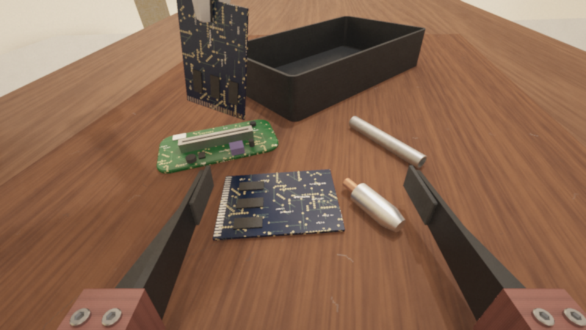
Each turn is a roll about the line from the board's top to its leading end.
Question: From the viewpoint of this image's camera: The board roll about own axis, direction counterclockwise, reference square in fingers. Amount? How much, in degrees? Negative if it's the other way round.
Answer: 18
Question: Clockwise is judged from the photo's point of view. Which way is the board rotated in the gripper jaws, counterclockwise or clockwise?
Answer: Counterclockwise
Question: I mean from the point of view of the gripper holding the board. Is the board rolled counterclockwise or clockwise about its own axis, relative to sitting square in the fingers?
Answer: Counterclockwise
